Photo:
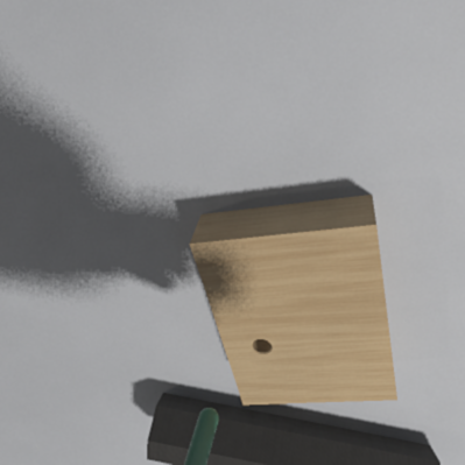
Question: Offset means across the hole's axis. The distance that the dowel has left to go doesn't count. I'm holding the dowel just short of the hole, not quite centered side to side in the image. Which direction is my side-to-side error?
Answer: Leftward.

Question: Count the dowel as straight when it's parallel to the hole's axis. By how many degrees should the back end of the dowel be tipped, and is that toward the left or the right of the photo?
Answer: 3°, toward the right.

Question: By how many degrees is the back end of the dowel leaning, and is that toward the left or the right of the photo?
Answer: 3°, toward the left.

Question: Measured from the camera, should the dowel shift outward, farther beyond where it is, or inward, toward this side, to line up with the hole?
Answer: Inward
